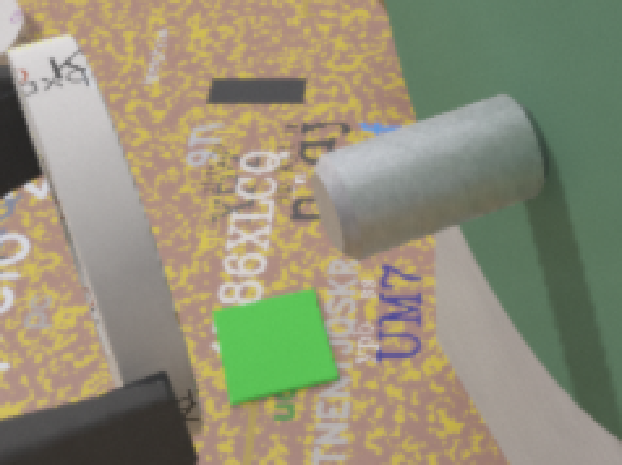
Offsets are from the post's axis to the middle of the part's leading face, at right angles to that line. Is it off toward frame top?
Yes

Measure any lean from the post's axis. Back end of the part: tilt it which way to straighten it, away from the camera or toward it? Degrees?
Away from the camera, 2°

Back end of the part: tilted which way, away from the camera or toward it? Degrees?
Toward the camera, 2°

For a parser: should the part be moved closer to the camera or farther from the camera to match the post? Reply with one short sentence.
It should be moved farther from the camera.
